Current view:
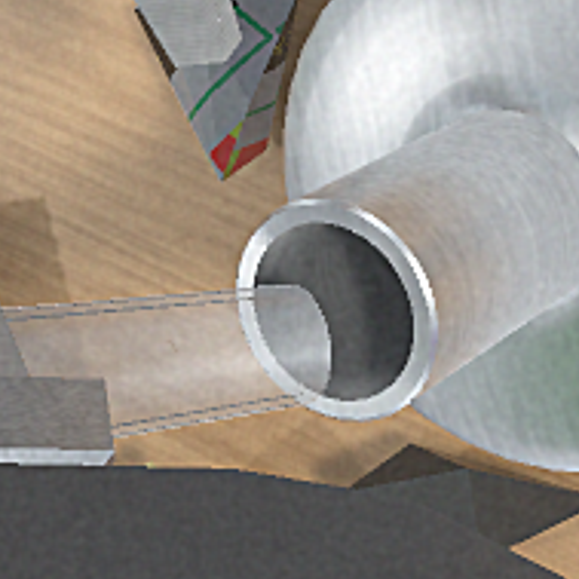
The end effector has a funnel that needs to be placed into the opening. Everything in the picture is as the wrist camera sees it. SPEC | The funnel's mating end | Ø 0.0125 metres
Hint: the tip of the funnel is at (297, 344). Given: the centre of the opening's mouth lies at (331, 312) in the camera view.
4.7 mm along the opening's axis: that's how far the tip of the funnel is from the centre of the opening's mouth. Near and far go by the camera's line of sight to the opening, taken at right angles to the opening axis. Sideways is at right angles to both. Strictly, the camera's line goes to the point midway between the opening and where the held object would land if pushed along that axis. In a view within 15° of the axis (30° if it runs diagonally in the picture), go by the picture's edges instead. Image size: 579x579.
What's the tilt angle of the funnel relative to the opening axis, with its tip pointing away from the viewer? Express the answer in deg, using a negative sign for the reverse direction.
-19
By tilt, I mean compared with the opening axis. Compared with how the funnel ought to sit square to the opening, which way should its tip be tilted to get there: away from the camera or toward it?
Away from the camera
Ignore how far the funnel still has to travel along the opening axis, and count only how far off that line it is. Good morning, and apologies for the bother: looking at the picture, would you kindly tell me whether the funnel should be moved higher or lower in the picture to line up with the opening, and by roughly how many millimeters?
Higher, by 0.9 mm
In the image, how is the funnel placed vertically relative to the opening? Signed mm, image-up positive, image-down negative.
-0.9 mm
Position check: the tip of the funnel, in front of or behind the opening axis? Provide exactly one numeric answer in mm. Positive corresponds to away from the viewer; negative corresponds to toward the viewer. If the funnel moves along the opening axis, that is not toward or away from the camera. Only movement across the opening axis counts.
1.4
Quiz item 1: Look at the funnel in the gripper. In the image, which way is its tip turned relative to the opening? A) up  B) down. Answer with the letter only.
B
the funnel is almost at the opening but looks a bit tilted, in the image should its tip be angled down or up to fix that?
its tip should be angled up.
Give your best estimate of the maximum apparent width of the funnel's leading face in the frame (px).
121
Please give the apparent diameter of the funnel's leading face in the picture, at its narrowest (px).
64
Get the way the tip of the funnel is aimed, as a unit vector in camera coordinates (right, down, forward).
[0.89, -0.03, 0.45]
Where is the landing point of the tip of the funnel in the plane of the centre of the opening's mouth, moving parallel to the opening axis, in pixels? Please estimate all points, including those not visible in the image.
(325, 327)
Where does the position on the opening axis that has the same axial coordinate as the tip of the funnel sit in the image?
(303, 328)
